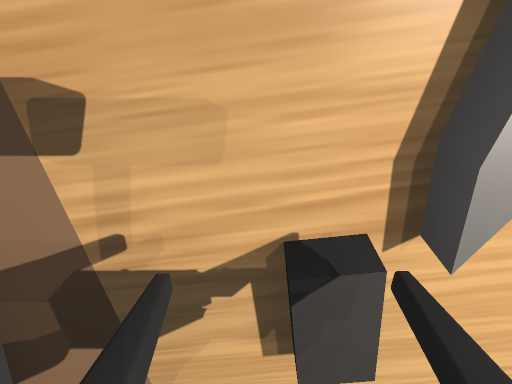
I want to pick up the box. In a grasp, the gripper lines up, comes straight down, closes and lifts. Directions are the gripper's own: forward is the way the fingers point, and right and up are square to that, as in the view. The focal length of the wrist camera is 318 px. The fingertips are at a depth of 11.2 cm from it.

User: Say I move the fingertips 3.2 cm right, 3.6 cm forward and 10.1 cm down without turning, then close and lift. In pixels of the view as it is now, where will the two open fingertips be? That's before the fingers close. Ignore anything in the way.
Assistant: [258, 360] and [387, 359]

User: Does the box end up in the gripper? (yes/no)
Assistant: no

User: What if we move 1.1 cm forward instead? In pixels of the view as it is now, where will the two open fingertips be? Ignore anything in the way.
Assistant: [177, 260] and [381, 258]

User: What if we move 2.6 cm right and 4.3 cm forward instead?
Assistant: [247, 214] and [412, 213]

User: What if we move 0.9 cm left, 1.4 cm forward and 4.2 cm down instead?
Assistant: [170, 329] and [341, 327]

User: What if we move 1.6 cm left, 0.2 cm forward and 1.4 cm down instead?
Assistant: [133, 305] and [339, 303]
